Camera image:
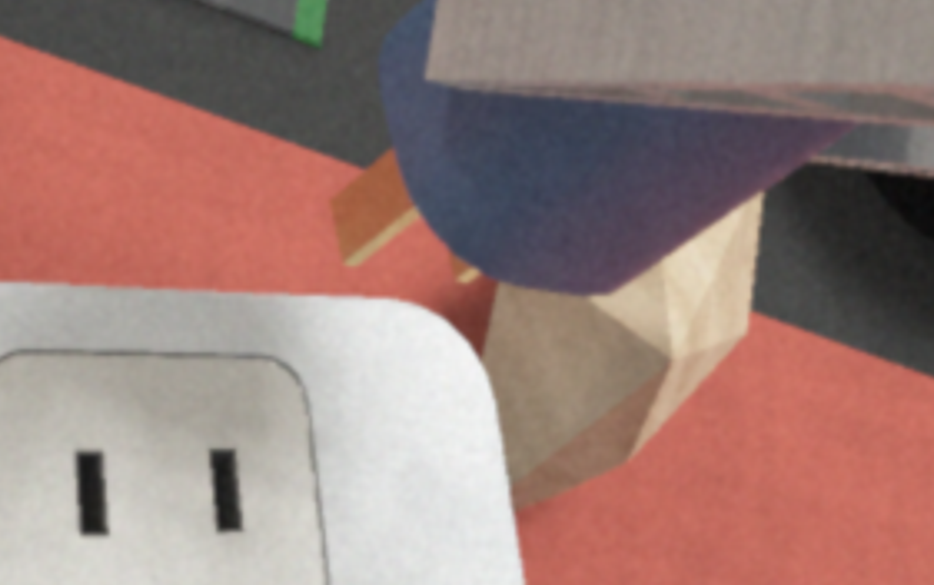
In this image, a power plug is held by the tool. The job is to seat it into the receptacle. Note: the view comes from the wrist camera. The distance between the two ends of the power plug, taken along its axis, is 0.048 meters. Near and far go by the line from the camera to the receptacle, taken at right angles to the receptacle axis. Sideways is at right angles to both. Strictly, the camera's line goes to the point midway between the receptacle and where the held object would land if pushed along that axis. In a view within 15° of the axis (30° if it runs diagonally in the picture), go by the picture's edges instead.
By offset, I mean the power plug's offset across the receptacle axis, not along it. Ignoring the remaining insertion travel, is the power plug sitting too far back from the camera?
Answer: Yes.
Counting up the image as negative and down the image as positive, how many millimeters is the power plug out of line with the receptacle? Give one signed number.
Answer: -6.0 mm
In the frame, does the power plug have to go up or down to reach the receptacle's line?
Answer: It has to go down in the frame.
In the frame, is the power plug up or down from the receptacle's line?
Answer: It's up from the line in the frame.
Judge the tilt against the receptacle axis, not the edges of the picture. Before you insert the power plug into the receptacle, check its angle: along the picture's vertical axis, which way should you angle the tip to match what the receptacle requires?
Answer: Up
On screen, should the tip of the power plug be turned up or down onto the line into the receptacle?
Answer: up
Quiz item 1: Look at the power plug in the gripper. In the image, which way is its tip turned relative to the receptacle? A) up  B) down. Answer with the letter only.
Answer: B
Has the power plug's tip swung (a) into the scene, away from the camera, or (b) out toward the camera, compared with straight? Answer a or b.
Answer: b
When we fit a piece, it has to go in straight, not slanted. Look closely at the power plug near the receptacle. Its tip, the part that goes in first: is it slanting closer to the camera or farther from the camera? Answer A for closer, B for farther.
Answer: A
